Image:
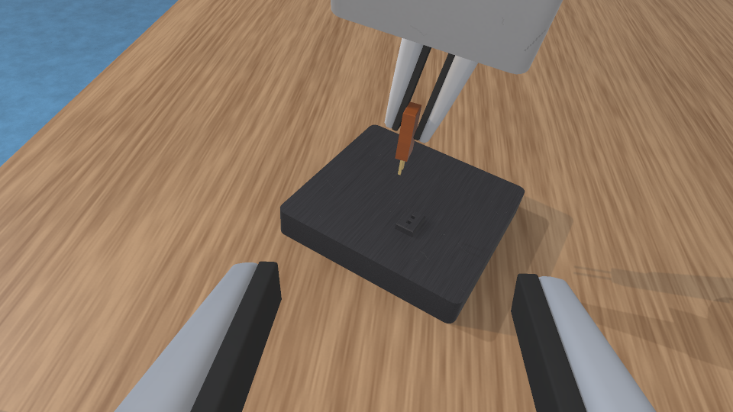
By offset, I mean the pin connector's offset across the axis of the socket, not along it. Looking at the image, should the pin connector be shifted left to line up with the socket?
No

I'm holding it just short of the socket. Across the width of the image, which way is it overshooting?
To the left.

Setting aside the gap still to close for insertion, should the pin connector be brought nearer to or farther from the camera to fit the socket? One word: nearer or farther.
nearer
